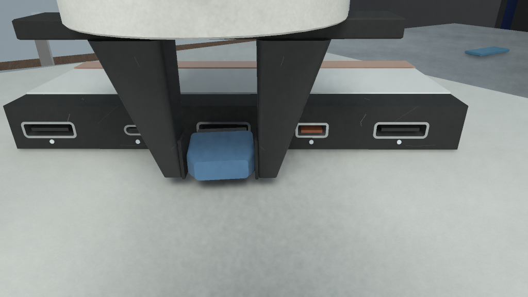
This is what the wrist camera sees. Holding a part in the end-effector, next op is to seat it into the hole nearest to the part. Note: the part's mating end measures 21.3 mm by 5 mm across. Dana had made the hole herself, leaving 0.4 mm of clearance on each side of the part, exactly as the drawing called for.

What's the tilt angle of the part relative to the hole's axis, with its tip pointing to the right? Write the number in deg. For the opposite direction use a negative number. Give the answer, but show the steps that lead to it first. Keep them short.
Tip at (222, 133)
30 mm back along its center line: (221, 165)
If it were straight, that would be at (212, 166)
The difference has a component of 8.2 px to the right
At about 2.73 px/mm, that's 8.2 / 2.73 = 3.0 mm
Its tail end leans asin(3.0 / 30) = 6° that way, so its tip points to the left
So: -6
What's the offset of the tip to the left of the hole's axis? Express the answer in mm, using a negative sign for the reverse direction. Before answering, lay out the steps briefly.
Tip at (222, 133), hole at (223, 130)
Gap along the axis ≈ 3.9 mm
Pushed straight in, it lands at (223, 129)
Its miss has a component of 0.2 px to the left
Scale that way ≈ 2.23 px/mm
Offset = 0.2 / 2.23 = 0.1 mm
So: 0.1
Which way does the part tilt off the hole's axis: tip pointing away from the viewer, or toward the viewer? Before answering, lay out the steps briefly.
Tip at (222, 133)
30 mm back along its center line: (221, 165)
If it were straight, that would be at (212, 166)
The difference has a component of 2.8 px toward the viewer
At about 2.37 px/mm, that's 2.8 / 2.37 = 1.2 mm
Its tail end leans asin(1.2 / 30) = 2° that way, so its tip points away from the viewer
So: Away
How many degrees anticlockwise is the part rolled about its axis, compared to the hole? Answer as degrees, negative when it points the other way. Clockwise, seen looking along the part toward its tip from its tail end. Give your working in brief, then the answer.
Across its tip, its midline runs from (198, 134) to (246, 132)
Matched to the hole, that would run from (198, 134) to (246, 132)
So it's rolled about 0°
So: 0
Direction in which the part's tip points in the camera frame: [-0.09, -0.43, 0.90]
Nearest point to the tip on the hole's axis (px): (222, 133)
